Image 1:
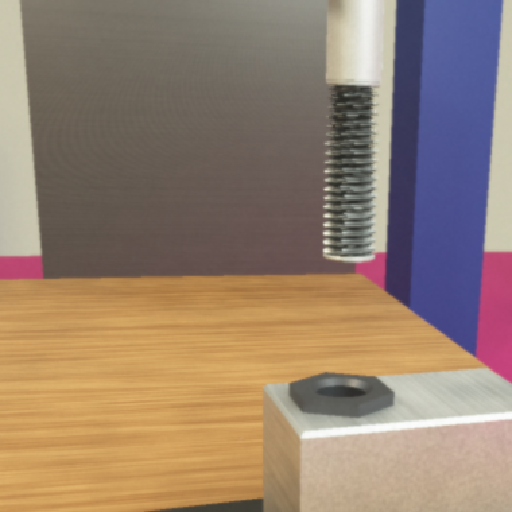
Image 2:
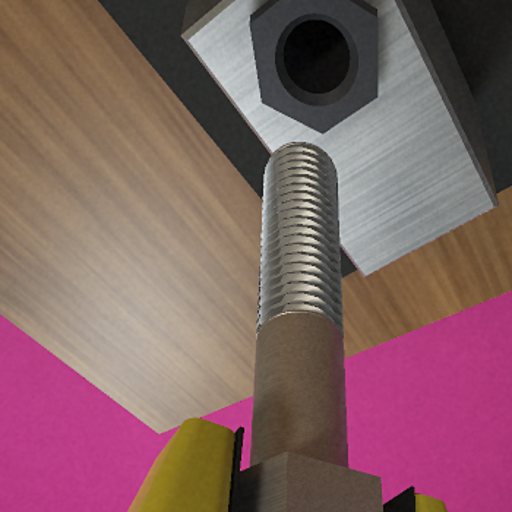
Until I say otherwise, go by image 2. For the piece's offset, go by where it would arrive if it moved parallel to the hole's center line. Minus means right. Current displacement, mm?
4 mm

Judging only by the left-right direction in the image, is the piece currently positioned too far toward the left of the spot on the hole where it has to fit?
Yes

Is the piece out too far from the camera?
Yes

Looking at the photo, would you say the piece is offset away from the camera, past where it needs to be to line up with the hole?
Yes
